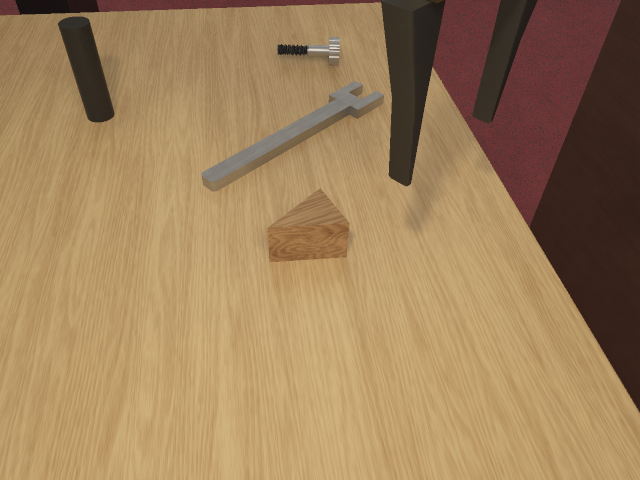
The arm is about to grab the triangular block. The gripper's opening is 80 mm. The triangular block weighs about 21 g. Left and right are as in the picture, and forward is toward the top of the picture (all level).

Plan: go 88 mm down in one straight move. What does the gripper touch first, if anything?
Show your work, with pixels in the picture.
Path of the gripper's tip: [443, 148] to [419, 255]
Height above the table: 106 mm to 19 mm
Nothing is in the way.
Answer: Nothing
